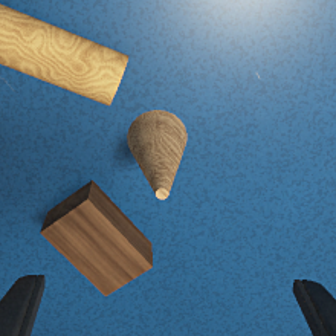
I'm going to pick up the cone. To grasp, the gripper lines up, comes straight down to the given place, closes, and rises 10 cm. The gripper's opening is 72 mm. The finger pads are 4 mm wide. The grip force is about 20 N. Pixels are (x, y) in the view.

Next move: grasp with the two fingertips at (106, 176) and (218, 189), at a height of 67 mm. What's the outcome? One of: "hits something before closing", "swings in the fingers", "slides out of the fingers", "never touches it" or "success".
success
